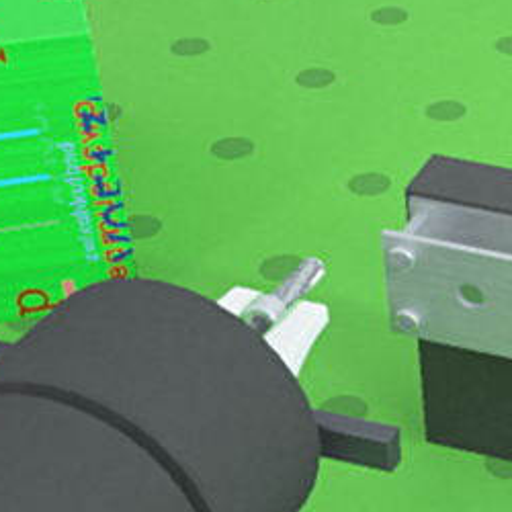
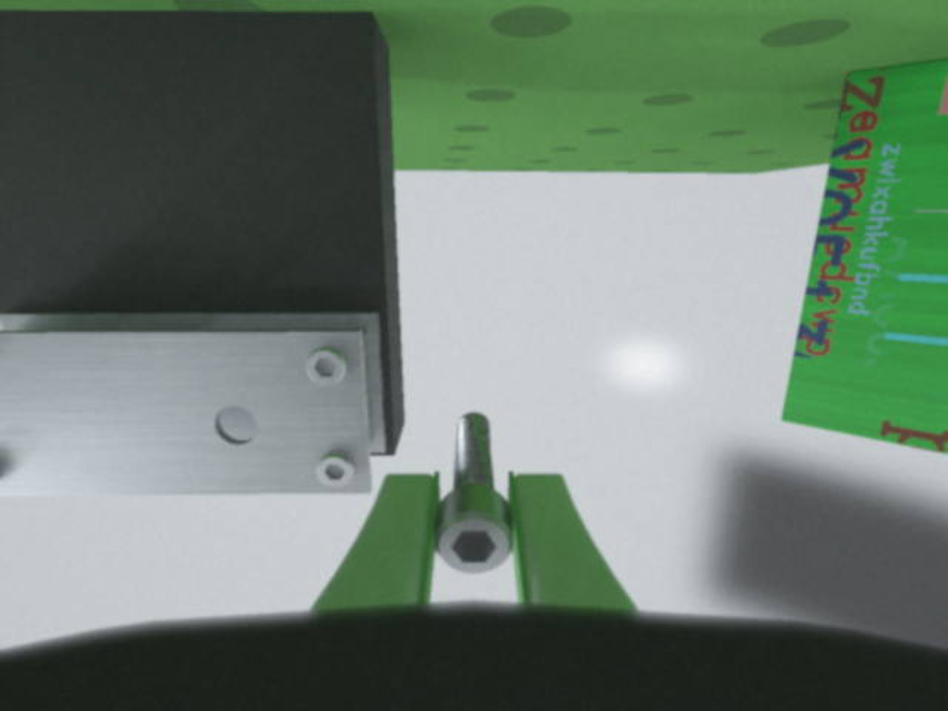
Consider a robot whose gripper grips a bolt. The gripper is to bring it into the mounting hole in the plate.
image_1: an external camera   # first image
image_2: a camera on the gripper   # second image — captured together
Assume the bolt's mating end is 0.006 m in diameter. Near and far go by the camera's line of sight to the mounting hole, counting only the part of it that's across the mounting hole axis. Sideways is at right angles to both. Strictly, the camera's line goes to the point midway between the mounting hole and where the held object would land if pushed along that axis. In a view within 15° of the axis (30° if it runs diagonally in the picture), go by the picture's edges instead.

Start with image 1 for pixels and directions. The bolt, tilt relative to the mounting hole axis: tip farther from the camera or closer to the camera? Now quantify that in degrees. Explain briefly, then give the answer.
If it were straight, the bolt would be seen about 45° from end-on
It's seen about 40° from end-on
Its back end leans 45 - 40 = 5° closer to the camera, so its tip points farther from the camera
Answer: 5 deg farther

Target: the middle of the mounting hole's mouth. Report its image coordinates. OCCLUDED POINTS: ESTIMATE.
x=470, y=296

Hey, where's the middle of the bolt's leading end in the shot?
x=313, y=267

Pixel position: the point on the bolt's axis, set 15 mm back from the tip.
x=285, y=296

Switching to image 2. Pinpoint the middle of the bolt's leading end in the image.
x=473, y=426

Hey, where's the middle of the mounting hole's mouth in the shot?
x=235, y=425

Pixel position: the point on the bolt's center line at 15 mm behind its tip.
x=473, y=478

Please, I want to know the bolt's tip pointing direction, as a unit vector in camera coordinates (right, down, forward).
[0.00, -0.36, 0.93]

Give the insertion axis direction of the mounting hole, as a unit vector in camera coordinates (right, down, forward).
[-0.01, -0.27, 0.96]

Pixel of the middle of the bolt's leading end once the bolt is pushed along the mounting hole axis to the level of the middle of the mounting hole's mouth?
x=473, y=423

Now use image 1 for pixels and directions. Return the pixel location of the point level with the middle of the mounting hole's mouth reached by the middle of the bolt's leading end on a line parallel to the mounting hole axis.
x=316, y=264

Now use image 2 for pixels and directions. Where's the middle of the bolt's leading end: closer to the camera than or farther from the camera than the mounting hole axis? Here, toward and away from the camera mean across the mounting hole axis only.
closer

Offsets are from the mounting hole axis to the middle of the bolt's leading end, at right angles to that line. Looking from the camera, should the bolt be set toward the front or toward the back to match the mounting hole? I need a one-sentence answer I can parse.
It should be set toward the back.
